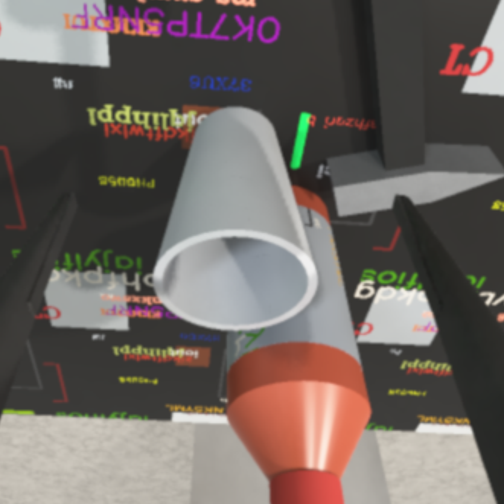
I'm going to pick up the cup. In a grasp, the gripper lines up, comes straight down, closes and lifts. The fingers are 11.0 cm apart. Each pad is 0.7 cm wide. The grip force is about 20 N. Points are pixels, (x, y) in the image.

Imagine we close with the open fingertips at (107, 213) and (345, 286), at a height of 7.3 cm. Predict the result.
It's held firmly, and lifts cleanly.
